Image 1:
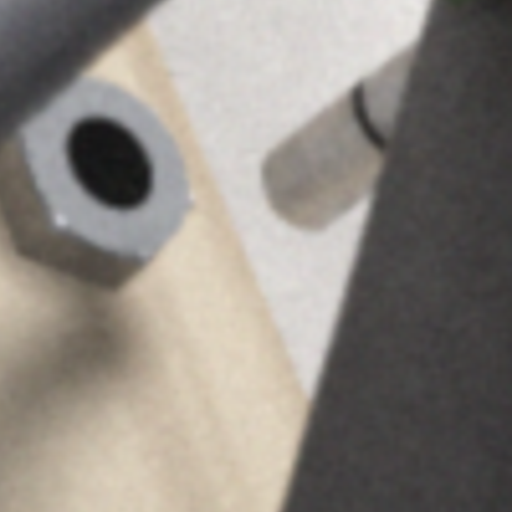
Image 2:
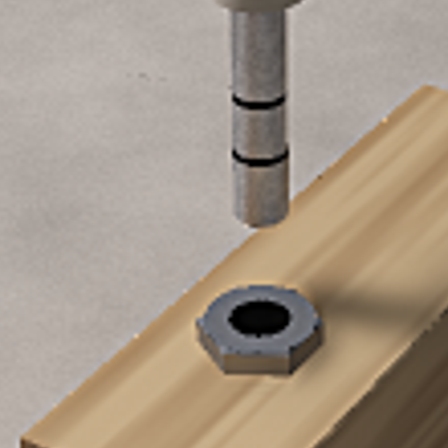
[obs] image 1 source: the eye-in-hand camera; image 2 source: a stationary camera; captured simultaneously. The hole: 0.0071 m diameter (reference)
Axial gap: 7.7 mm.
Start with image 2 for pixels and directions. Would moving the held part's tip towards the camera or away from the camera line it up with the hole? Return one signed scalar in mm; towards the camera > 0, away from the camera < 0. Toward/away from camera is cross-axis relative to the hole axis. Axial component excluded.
9.1

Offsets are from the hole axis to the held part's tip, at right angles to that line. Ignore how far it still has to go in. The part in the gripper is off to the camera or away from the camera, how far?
Away from the camera, 9.1 mm.

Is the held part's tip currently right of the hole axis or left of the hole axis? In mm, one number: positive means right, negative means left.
0.5
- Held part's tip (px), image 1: x=288, y=196
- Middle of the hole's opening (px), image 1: x=110, y=162
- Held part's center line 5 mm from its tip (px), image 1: x=343, y=154
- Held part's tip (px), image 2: x=261, y=218
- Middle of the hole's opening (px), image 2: x=260, y=318
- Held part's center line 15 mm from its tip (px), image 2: x=259, y=107
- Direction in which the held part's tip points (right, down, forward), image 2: [0.00, 0.88, 0.47]
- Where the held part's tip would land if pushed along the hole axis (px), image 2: x=262, y=272
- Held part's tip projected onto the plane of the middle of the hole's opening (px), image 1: x=204, y=260

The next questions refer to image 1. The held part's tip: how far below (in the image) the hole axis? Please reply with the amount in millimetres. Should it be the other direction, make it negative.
8.9

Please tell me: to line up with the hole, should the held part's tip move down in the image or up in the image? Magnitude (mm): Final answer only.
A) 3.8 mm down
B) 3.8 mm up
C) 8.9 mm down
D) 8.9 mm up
D
